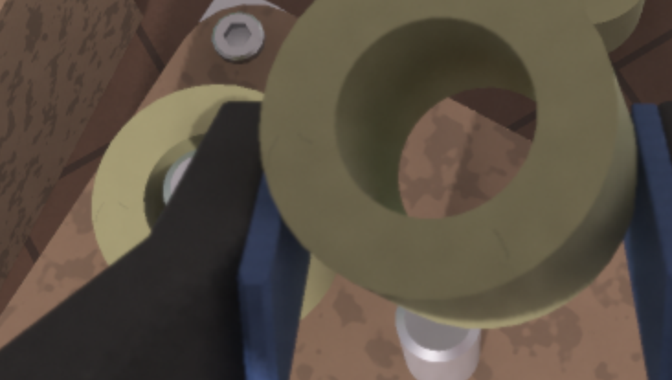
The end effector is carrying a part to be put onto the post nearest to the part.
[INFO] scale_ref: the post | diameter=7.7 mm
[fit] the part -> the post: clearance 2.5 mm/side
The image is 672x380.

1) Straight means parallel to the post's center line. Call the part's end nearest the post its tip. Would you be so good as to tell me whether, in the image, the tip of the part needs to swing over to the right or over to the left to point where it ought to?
It needs to swing 11.1° over to the left.
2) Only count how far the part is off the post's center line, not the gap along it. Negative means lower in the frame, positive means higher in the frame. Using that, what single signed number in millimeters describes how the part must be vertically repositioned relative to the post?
-5.8 mm
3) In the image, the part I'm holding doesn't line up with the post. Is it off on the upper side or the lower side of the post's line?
upper
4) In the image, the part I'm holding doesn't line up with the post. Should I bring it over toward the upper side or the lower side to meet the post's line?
lower
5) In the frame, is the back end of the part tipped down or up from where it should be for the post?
down
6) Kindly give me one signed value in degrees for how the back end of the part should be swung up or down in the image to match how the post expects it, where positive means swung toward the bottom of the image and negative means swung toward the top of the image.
-3.2°
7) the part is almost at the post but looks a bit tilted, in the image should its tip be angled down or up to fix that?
its tip should be angled down.
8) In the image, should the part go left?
Yes
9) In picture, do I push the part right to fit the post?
No
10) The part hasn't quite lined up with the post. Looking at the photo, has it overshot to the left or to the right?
It has overshot to the right.
